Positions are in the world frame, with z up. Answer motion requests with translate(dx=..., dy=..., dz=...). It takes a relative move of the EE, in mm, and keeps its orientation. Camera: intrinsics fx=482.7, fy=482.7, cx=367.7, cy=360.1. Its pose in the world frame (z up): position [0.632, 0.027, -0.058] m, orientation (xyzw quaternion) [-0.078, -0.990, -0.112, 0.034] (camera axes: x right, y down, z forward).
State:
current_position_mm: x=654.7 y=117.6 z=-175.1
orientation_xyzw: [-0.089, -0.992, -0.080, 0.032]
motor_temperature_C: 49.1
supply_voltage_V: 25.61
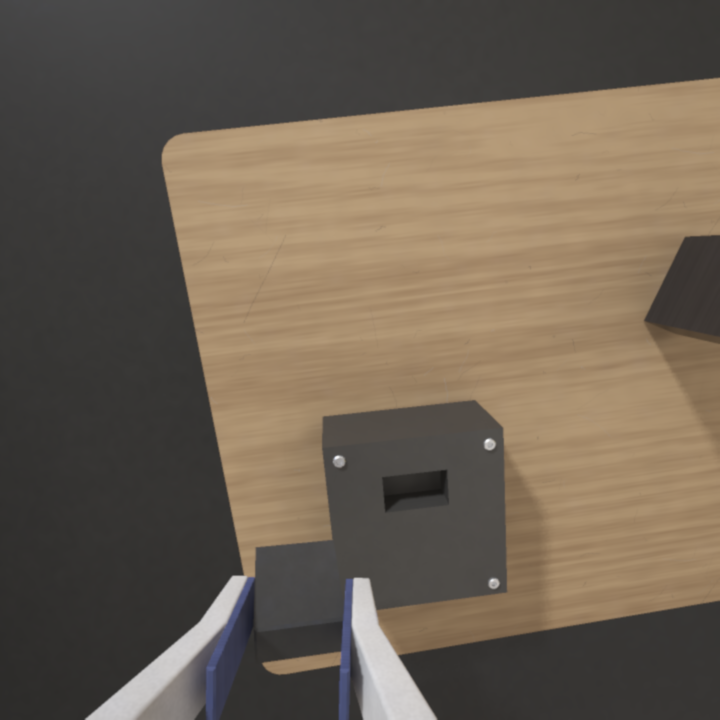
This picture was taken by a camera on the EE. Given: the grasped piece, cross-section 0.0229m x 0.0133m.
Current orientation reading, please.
[-0.089, -0.992, -0.080, 0.032]

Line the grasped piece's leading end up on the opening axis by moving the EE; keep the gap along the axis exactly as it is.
translate(dx=-42.6, dy=-0.1, dz=0.0)

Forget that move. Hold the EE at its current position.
translate(dx=0.0, dy=0.0, dz=0.0)
